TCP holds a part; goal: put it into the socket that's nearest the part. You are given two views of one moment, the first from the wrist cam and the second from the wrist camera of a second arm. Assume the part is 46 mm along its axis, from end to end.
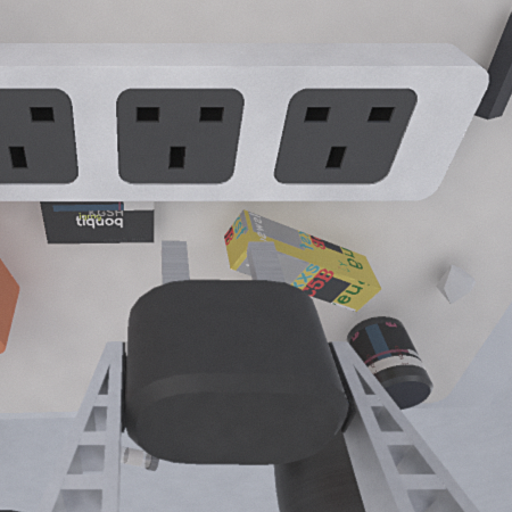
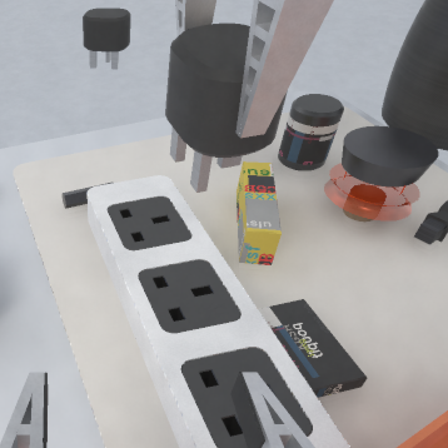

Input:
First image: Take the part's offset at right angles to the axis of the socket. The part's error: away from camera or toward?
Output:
Away from the camera.
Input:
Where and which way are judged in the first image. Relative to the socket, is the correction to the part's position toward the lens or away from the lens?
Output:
Toward the lens
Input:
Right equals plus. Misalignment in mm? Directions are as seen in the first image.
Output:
5 mm
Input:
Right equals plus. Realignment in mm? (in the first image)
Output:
-5 mm
